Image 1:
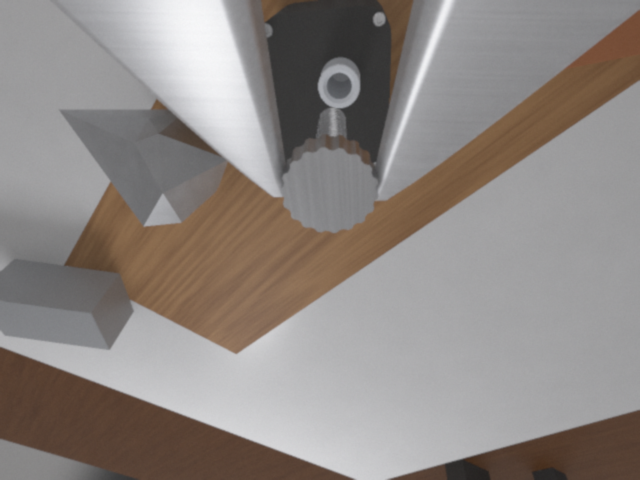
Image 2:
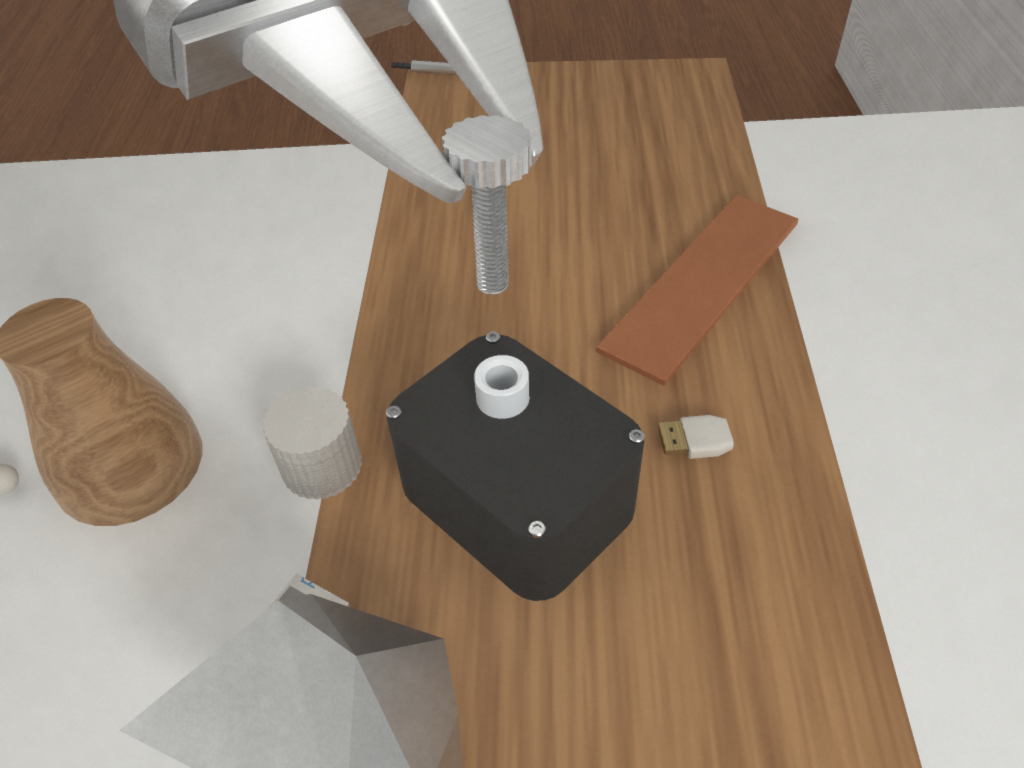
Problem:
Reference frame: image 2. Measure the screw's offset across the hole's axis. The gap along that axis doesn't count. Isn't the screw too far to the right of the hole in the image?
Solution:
No
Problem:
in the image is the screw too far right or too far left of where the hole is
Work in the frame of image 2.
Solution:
too far left
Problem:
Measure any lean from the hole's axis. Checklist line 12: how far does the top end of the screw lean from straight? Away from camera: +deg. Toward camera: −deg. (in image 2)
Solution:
3°
